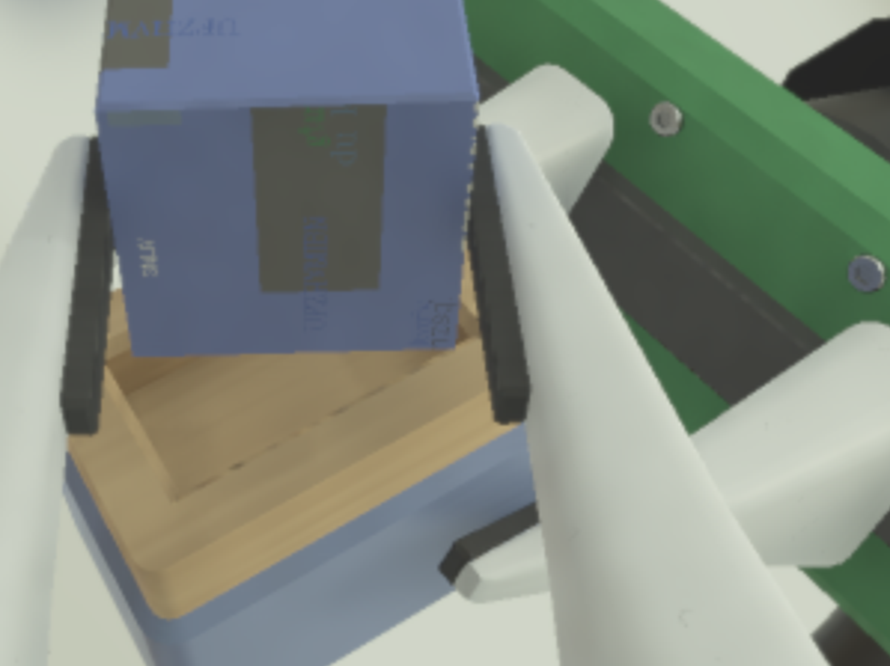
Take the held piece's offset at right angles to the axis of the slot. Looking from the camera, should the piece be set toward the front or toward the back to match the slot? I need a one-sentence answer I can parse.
It should be set toward the back.
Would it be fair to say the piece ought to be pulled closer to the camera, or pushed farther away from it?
pushed
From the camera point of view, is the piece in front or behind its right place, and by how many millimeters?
In front, 2.6 mm
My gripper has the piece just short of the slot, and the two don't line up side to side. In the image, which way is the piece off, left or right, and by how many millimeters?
Right, 1.3 mm
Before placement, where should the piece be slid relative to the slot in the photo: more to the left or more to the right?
It should be slid more to the left.
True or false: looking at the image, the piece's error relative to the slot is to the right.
True
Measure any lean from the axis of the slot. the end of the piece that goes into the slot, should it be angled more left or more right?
right
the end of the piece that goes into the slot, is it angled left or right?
left
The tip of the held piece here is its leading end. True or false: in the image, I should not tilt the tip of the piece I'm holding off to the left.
True
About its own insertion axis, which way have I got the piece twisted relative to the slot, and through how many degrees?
Clockwise, through 28.1 degrees.
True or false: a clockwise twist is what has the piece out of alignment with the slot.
True
